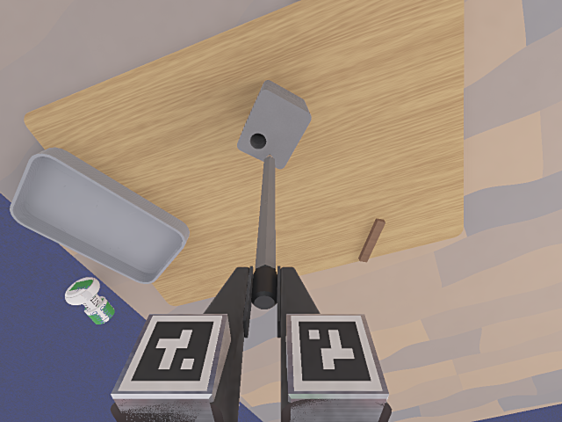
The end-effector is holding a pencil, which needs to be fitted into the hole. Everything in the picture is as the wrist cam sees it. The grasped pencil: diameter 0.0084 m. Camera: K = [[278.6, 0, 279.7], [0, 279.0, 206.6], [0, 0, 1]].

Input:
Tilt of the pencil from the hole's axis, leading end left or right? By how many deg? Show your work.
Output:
Leading end at (269, 154)
50 mm back along its center line: (268, 187)
If it were straight, that would be at (267, 186)
The difference has a component of 1.3 px right
At about 1.82 px/mm, that's 1.3 / 1.82 = 0.7 mm
Its back end leans asin(0.7 / 50) = 1° that way, so its leading end points left
Answer: Left, 1°
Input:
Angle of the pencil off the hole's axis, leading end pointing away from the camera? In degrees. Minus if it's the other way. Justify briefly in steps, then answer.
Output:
If it were straight, the pencil would be seen about 20° from end-on
It's seen about 21° from end-on
Its back end leans 21 - 20 = 1° farther from the camera, so its leading end points closer to the camera
Answer: -1
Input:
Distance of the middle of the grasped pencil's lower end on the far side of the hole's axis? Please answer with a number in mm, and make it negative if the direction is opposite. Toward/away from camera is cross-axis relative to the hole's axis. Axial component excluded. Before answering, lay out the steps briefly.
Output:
Leading end at (269, 154), hole at (258, 141)
Gap along the axis ≈ 0.2 mm
Pushed straight in, it lands at (269, 154)
Its miss has a component of 11.2 px farther from the camera
Scale that way ≈ 1.39 px/mm
Offset = 11.2 / 1.39 = 8.1 mm
Answer: 8.1
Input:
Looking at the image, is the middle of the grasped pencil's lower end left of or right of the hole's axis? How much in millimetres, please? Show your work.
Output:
Leading end at (269, 154), hole at (258, 141)
Gap along the axis ≈ 0.2 mm
Pushed straight in, it lands at (269, 154)
Its miss has a component of 13.3 px right
Scale that way ≈ 1.44 px/mm
Offset = 13.3 / 1.44 = 9.2 mm
Answer: Right, 9.2 mm
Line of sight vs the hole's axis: 18°
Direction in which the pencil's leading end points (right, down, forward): [-0.02, -0.52, 0.85]
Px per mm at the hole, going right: 1.5
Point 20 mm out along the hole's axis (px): (256, 151)
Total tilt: 1°
